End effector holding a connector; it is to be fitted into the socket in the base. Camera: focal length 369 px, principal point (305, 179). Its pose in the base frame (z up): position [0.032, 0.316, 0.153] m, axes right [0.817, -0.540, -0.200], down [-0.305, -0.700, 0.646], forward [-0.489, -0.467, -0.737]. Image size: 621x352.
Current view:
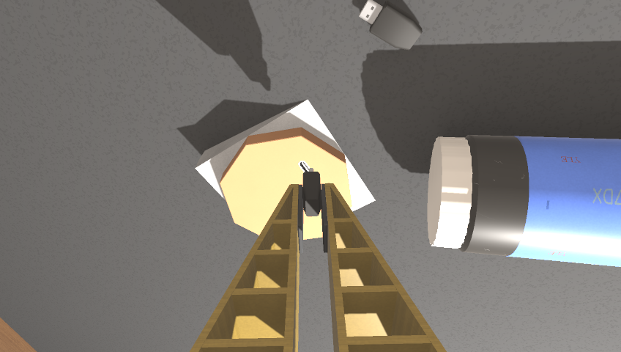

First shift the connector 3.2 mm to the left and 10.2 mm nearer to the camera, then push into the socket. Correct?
No. That move goes the wrong way. Turn the connector 31° anticlockwise, as seen from its tail end. Shift the connector 3.2 mm to the left and 10.2 mm further from the camera. Then guide it straight in.

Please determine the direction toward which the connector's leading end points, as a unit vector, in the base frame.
[-0.24, 0.00, -0.97]

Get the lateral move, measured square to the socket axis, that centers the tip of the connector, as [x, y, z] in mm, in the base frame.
[-7.9, -7.0, 1.9]

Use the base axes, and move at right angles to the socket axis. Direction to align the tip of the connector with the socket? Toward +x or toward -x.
-x

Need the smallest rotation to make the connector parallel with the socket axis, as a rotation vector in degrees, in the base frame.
[0, 0, 0]

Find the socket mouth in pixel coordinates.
(305, 167)

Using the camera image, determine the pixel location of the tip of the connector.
(311, 174)

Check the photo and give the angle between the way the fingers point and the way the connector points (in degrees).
0

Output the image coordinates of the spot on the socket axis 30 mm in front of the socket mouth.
(305, 200)

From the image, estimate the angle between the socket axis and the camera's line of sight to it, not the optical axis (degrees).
32

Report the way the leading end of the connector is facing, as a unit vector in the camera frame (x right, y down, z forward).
[0.00, -0.55, 0.83]

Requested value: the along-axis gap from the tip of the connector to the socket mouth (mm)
22.9

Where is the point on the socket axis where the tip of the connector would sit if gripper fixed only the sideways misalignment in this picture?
(305, 191)

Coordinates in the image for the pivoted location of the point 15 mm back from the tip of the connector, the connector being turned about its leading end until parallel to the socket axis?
(311, 192)

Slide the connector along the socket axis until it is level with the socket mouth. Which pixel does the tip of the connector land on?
(310, 151)

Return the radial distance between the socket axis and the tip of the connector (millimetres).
10.7
